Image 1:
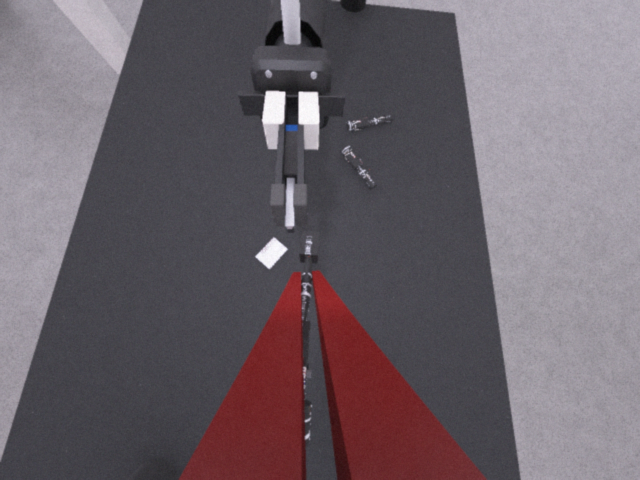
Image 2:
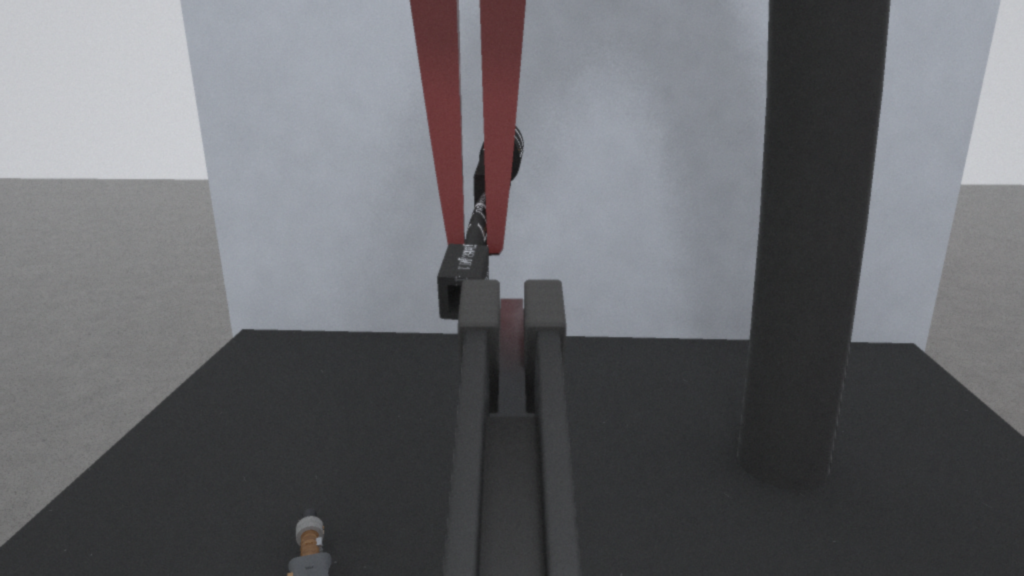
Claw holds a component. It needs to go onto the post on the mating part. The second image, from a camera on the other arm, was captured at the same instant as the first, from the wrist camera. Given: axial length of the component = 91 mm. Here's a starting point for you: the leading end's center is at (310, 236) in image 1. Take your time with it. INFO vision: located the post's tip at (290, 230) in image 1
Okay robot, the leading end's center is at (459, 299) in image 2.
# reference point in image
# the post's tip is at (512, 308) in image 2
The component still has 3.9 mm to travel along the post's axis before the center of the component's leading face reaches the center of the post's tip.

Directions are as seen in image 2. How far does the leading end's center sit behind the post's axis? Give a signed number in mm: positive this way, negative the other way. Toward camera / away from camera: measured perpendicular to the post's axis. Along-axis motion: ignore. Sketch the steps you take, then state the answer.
Image 2: leading end at (459, 299), post at (512, 308)
Image 1: leading end at (310, 236), post at (290, 230)
Let g be the gap along the axis, d the offset away from image 2's camera, and s the offset to the right in image 2
s ≈ -12.2 mm
In image 2 it looks 2.2 mm out along the axis: 0.59 g - 0.81 d - 0.05 s = 2.2
In image 1 it looks 2.8 mm out along the axis: 0.87 g + 0.49 d + 0.08 s = 2.8
Solving: g = 3.9 mm, d = 0.8 mm
Answer: 0.8

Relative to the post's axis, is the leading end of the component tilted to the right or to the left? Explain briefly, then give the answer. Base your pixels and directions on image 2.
Leading end at (459, 299)
30 mm back along its center line: (478, 234)
If it were straight, that would be at (466, 234)
The difference has a component of 11.6 px to the right
At about 3.74 px/mm, that's 11.6 / 3.74 = 3.1 mm
Its rear end leans asin(3.1 / 30) = 6° that way, so its leading end points to the left
Answer: Left

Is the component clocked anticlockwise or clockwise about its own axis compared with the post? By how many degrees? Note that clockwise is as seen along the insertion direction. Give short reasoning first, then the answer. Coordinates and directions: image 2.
Across its leading end, its midline runs from (437, 298) to (480, 300)
Matched to the post, that would run from (437, 298) to (480, 300)
So it's rolled about 0°
Answer: 0°

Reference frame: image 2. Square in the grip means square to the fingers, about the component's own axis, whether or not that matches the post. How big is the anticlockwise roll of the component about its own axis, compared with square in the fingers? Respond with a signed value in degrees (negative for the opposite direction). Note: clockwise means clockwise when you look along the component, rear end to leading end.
1

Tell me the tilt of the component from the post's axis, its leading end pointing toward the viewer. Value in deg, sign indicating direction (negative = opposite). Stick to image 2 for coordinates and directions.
-1

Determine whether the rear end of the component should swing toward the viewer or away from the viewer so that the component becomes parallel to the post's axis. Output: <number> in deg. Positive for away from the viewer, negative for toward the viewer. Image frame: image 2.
1
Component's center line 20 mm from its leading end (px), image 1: (307, 268)
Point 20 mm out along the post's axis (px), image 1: (289, 262)
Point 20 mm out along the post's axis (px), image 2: (512, 261)
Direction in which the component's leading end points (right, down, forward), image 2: [-0.10, 0.56, -0.82]
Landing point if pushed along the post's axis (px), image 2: (458, 309)
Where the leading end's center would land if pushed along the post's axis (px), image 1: (310, 230)
